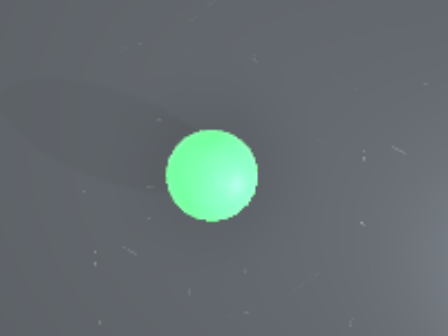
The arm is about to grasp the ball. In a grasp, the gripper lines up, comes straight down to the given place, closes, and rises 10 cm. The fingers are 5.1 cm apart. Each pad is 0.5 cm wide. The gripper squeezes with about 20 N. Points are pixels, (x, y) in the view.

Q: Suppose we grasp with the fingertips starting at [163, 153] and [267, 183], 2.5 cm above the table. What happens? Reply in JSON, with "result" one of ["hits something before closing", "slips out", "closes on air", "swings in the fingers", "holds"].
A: {"result": "holds"}
